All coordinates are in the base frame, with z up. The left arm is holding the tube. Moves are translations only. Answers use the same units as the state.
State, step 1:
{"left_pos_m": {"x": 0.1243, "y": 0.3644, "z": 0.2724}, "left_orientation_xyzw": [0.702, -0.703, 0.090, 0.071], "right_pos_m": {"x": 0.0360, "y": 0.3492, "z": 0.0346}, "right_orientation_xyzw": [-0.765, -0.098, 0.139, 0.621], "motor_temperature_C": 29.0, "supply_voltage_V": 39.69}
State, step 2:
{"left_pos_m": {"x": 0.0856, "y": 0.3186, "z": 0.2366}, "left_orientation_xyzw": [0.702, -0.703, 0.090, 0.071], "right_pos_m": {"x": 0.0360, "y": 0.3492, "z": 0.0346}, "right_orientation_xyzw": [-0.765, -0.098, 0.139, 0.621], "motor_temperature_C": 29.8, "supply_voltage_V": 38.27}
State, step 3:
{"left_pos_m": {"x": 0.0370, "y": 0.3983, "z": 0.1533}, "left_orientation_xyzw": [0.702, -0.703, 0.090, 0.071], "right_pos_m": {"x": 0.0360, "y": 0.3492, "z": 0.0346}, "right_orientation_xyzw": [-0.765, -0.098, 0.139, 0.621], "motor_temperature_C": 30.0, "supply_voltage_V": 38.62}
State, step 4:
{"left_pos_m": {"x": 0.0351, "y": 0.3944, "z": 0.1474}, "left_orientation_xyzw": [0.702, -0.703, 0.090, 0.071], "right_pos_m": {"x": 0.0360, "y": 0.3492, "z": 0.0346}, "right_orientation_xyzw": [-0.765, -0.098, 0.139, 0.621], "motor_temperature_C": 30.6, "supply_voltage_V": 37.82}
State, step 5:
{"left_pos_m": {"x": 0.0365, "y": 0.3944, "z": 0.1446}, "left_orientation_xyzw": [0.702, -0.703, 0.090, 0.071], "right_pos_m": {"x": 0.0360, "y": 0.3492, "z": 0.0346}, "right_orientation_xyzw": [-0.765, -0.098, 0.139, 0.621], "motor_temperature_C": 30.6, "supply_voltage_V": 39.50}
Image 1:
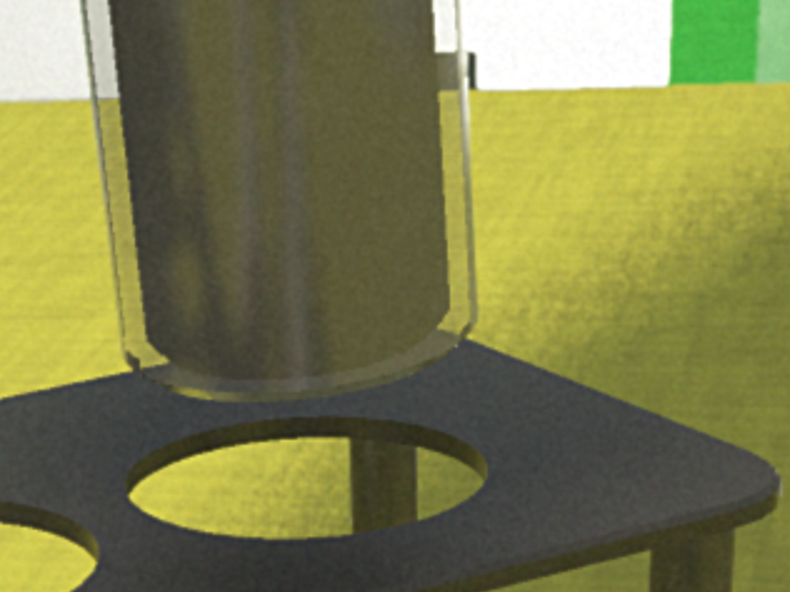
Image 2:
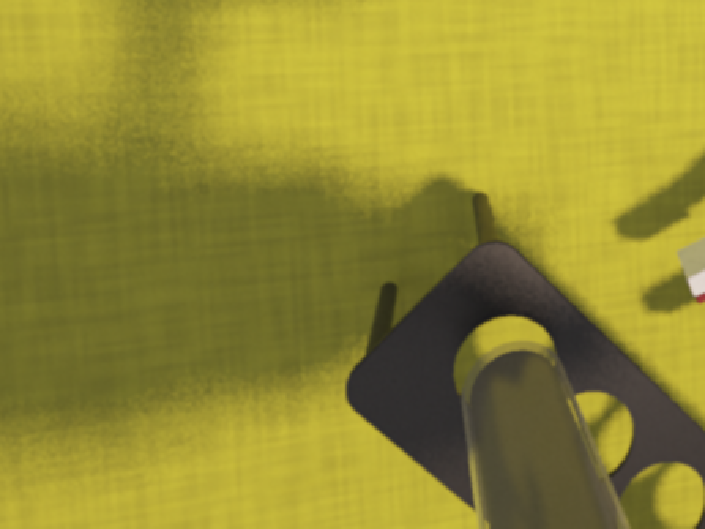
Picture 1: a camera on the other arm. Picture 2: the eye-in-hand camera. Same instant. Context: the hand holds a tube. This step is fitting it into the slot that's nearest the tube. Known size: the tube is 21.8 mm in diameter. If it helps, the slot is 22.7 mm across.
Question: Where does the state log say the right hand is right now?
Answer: {"x": 0.0360, "y": 0.3492, "z": 0.0346}

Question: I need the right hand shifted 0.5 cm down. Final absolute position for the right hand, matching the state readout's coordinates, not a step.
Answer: {"x": 0.0360, "y": 0.3492, "z": 0.0296}
